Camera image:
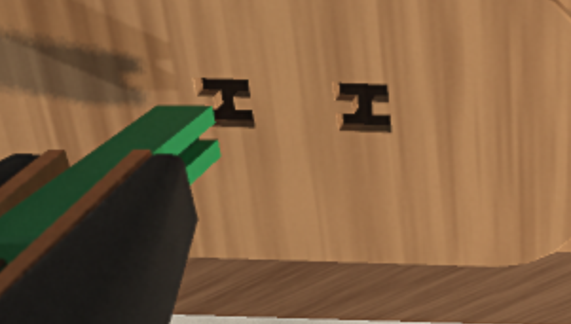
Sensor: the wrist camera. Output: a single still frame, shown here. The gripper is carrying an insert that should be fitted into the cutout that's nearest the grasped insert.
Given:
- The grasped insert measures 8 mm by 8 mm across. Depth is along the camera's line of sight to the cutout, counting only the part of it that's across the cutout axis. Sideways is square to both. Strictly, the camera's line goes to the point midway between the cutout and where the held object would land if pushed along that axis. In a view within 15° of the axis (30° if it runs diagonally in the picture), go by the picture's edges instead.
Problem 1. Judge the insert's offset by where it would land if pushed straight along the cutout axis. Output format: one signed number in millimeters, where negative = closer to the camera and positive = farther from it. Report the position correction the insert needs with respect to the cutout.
0.8

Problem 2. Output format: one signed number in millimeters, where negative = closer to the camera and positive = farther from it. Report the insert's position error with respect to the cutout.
-0.8

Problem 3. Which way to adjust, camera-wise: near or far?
Far.

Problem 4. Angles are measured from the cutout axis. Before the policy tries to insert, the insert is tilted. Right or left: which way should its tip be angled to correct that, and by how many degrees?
Left, 3.2 degrees

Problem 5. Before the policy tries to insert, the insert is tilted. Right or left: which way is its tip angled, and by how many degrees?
Right, 3.2 degrees

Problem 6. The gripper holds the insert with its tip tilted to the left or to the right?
The tip is tilted to the right.

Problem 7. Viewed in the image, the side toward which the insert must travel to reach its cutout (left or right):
Right
